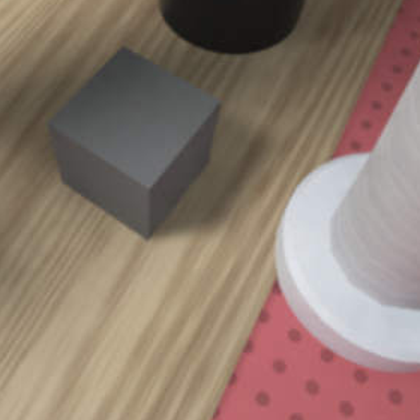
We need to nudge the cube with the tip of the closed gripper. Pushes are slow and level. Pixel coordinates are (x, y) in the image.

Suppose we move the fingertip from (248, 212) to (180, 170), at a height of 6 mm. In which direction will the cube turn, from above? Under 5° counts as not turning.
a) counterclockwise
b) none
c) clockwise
a
